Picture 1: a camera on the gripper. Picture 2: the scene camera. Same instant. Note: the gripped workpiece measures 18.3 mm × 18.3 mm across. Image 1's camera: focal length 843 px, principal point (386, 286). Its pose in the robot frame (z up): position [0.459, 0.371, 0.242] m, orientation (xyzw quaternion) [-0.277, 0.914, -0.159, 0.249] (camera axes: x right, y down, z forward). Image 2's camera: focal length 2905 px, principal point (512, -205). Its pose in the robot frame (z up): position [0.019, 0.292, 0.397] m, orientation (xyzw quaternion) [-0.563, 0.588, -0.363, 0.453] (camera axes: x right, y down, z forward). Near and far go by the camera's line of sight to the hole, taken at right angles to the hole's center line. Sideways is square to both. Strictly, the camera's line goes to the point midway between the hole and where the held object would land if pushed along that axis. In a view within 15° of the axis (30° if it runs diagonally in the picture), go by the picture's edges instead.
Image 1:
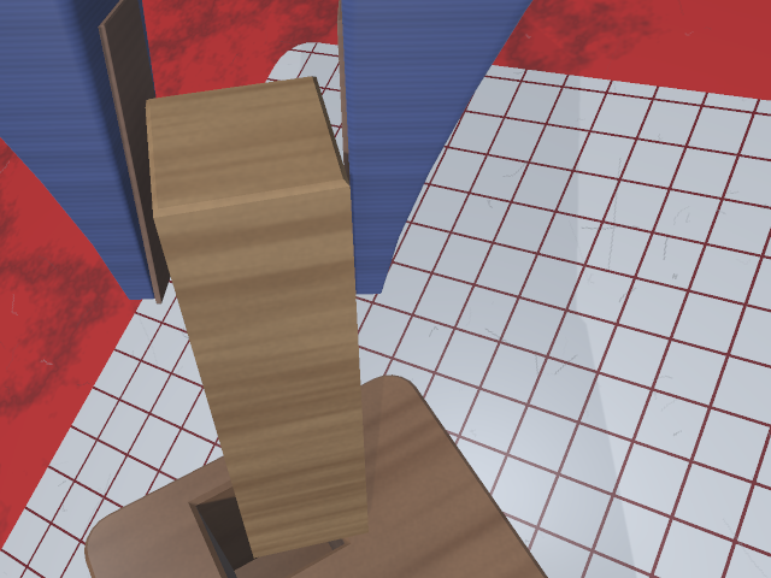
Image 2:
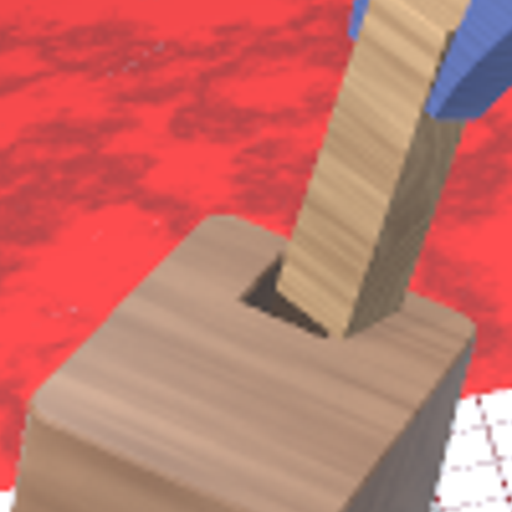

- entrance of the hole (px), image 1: (267, 522)
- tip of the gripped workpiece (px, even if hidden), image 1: (302, 495)
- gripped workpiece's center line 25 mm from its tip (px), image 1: (288, 411)
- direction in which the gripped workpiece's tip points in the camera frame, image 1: [0.01, 0.67, 0.75]
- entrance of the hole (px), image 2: (304, 294)
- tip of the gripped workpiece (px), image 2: (337, 301)
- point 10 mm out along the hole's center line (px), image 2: (312, 254)
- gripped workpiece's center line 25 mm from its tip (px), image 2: (370, 202)
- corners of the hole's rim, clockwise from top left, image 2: (283, 254), (364, 289), (325, 336), (242, 299)
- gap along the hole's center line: 0.11 cm
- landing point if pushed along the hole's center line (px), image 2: (336, 306)
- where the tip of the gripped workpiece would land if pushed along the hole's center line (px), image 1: (303, 498)
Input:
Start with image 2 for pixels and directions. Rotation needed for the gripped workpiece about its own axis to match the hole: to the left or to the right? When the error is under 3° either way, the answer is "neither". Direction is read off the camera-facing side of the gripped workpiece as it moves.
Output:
right
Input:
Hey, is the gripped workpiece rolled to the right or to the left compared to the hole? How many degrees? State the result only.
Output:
left, 16°
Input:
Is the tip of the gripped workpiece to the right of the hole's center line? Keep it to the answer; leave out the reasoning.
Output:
yes
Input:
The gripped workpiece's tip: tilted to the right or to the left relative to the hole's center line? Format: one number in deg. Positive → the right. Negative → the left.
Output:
-5
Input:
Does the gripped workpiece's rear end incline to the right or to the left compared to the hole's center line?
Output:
right
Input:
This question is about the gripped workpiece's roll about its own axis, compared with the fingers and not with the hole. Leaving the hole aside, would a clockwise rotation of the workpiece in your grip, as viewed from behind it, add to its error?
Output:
No
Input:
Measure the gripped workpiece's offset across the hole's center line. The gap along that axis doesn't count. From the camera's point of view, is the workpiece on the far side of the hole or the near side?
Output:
The near side
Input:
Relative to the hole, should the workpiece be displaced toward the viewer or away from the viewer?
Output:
Away from the viewer
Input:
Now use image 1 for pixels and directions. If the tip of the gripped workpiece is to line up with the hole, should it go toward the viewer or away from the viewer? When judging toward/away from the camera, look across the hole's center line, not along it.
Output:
toward
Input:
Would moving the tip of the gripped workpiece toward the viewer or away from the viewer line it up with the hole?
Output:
toward
